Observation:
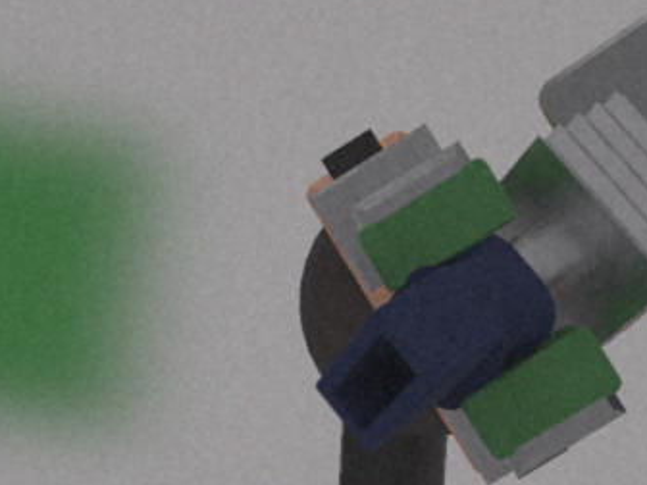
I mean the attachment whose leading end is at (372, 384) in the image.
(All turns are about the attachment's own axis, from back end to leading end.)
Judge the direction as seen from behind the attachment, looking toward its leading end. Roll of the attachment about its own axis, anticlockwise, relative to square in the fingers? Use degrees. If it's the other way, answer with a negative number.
-13
